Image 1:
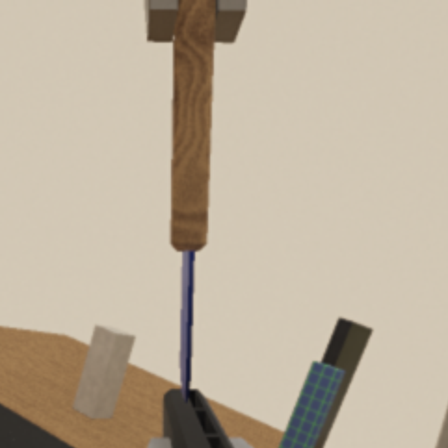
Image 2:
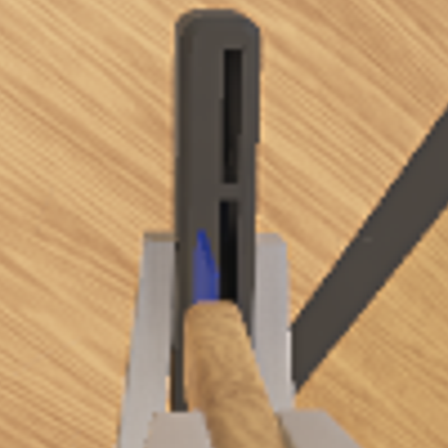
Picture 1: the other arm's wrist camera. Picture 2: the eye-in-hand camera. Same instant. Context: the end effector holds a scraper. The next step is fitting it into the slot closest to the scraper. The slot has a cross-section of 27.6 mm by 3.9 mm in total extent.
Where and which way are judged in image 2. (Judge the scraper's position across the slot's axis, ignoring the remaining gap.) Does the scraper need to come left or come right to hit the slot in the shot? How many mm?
Right, 7.2 mm
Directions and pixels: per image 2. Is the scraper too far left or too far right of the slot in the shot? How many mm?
Left, 7.2 mm
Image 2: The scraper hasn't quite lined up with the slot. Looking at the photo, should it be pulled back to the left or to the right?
It should be pulled back to the right.
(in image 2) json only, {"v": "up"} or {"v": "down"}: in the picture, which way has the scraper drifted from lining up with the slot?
{"v": "down"}
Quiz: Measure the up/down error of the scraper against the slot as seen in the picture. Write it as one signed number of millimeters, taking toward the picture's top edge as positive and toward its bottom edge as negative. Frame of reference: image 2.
-2.3 mm
